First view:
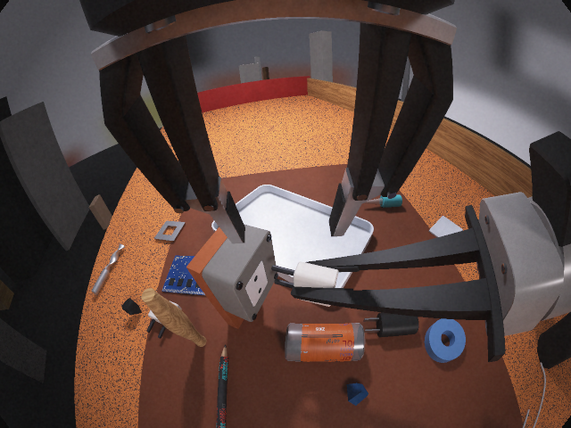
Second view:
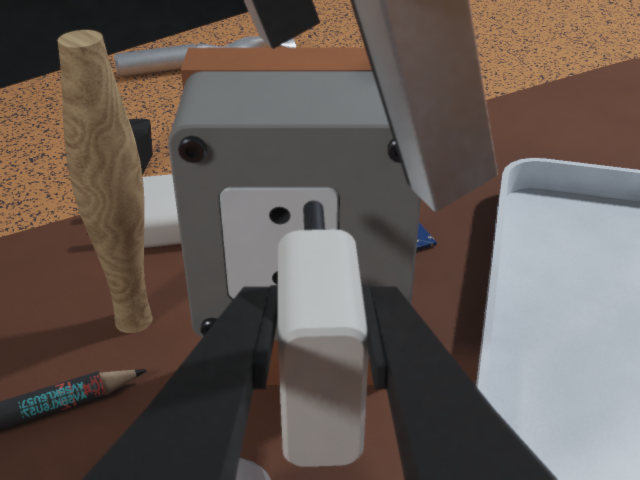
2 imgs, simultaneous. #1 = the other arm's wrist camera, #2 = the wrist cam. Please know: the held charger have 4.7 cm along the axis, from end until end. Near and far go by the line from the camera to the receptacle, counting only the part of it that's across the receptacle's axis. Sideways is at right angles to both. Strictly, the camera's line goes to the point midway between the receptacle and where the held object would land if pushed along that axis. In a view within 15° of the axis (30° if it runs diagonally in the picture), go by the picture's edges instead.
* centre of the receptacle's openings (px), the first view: (258, 284)
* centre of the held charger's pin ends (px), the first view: (273, 274)
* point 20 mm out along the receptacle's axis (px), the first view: (281, 292)
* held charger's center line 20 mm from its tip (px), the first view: (298, 281)
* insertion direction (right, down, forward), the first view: [-0.92, -0.20, 0.33]
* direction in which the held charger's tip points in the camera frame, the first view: [-0.94, -0.17, 0.30]
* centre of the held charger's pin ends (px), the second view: (313, 242)
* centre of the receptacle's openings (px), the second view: (280, 247)
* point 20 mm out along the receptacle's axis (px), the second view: (277, 303)
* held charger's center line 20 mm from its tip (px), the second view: (317, 302)
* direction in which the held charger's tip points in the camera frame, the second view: [-0.04, -0.60, 0.80]
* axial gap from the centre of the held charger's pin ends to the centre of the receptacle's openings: 11 mm
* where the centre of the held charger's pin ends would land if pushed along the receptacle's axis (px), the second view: (313, 213)
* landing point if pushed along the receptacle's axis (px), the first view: (260, 270)
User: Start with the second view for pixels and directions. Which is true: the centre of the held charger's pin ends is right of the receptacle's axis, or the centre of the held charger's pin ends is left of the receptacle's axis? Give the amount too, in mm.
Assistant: 7 mm right
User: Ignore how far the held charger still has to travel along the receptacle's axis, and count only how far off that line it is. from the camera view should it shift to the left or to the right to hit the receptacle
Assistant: to the left
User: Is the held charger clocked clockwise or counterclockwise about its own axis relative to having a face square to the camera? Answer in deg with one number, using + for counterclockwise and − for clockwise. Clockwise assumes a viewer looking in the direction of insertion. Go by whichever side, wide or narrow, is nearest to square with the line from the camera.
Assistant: -2.6
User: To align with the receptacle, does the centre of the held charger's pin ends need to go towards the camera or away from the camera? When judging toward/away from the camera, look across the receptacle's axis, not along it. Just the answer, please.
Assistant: away
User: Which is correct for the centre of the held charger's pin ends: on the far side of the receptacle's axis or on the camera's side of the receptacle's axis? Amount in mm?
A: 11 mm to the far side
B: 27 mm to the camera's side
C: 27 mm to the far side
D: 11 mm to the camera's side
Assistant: D
